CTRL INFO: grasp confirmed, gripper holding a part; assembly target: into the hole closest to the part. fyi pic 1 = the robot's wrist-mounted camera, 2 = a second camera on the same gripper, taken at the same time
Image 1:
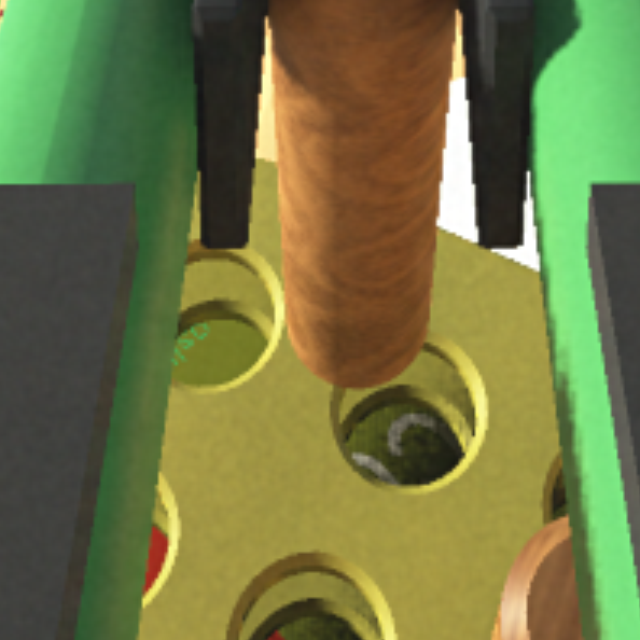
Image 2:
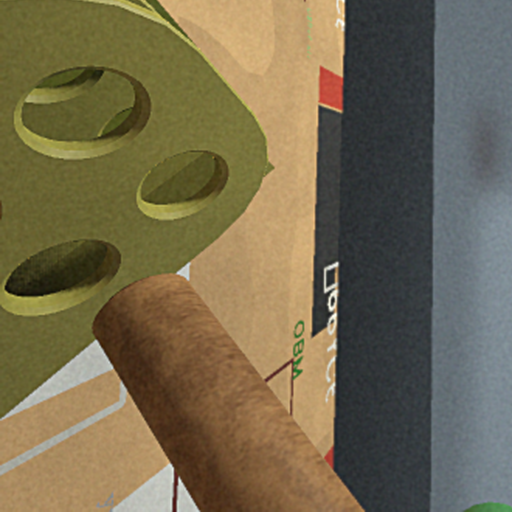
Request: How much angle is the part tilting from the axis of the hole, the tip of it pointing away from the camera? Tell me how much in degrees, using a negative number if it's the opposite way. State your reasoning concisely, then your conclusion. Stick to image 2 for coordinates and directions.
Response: Tip at (139, 300)
30 mm back along its center line: (254, 468)
If it were straight, that would be at (252, 469)
The difference has a component of 1.0 px away from the camera
At about 2.87 px/mm, that's 1.0 / 2.87 = 0.3 mm
Its tail end leans asin(0.3 / 30) = 1° that way, so its tip points toward the camera
=> -1
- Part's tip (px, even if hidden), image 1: (357, 320)
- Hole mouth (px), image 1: (408, 408)
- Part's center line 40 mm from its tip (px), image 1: (361, 91)
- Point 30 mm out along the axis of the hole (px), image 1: (418, 273)
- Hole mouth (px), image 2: (64, 277)
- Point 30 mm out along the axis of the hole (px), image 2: (158, 436)
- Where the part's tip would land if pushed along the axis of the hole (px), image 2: (107, 252)
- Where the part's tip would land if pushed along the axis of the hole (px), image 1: (357, 367)
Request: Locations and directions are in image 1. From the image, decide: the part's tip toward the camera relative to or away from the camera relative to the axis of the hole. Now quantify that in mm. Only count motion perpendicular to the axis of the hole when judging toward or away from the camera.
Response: Away, 3.2 mm
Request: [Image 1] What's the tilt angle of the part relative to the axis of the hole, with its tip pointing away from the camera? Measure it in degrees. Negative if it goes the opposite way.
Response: -1
